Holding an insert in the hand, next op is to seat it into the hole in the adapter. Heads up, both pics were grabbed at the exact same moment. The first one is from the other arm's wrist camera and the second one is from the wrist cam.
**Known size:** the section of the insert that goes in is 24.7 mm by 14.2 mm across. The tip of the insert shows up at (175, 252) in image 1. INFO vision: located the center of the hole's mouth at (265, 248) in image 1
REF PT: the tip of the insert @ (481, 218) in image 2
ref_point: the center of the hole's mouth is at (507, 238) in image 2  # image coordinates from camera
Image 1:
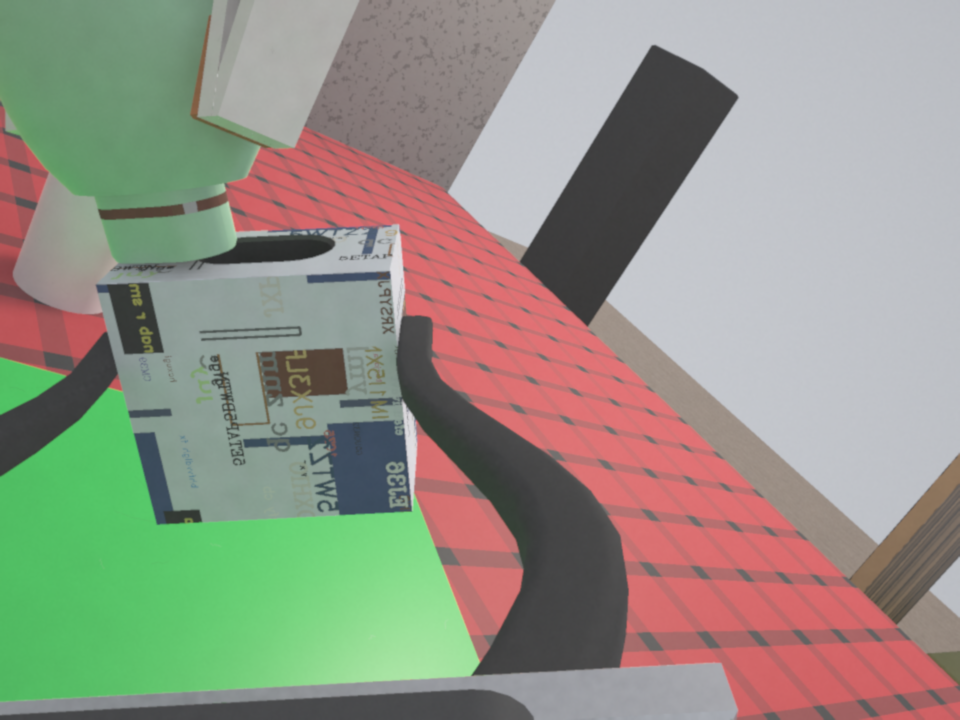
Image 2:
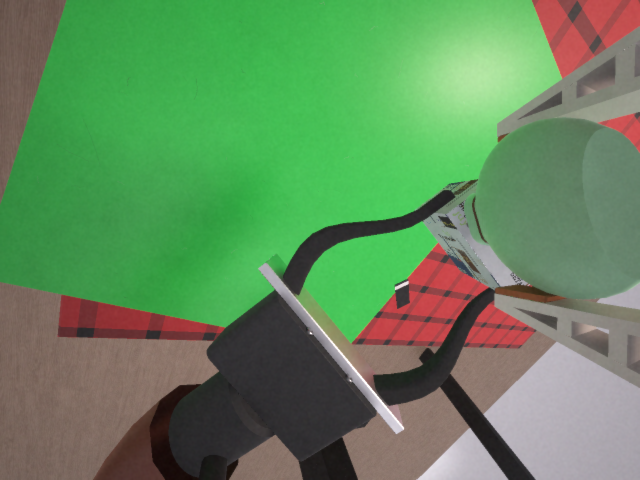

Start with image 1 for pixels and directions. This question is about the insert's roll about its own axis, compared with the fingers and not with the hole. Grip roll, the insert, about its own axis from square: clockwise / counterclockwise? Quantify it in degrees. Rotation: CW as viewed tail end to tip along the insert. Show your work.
Across its tip, its midline runs from (127, 254) to (226, 250)
Square in the fingers, that would run from (141, 249) to (213, 256)
So it's rolled about 16° counterclockwise
=> counterclockwise, 16°

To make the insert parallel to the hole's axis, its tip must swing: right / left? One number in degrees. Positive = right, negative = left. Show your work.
Tip at (175, 252)
30 mm back along its center line: (130, 83)
If it were straight, that would be at (140, 84)
The difference has a component of 10.9 px left
At about 6.23 px/mm, that's 10.9 / 6.23 = 1.7 mm
Its tail end leans asin(1.7 / 30) = 3° that way, so its tip points right
=> -3

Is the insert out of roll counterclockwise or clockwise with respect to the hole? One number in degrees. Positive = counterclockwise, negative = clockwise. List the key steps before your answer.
Across its tip, its midline runs from (127, 254) to (226, 250)
Matched to the hole, that would run from (114, 260) to (237, 244)
So it's rolled about 22° clockwise
=> -22

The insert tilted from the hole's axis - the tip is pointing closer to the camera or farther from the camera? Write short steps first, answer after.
Tip at (175, 252)
30 mm back along its center line: (130, 83)
If it were straight, that would be at (140, 84)
The difference has a component of 2.4 px farther from the camera
At about 0.77 px/mm, that's 2.4 / 0.77 = 3.1 mm
Its tail end leans asin(3.1 / 30) = 6° that way, so its tip points closer to the camera
=> closer
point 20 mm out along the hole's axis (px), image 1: (248, 142)
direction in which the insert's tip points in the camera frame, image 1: [0.12, 0.92, 0.36]
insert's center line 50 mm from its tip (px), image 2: (584, 207)
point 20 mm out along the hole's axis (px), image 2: (540, 244)
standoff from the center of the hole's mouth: 1.5 mm
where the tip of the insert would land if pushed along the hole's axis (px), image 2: (480, 218)
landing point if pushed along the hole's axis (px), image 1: (177, 260)

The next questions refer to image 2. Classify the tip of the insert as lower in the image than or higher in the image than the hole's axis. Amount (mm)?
higher, 6.9 mm

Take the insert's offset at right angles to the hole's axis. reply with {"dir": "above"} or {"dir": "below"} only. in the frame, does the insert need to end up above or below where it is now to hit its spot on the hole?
{"dir": "below"}
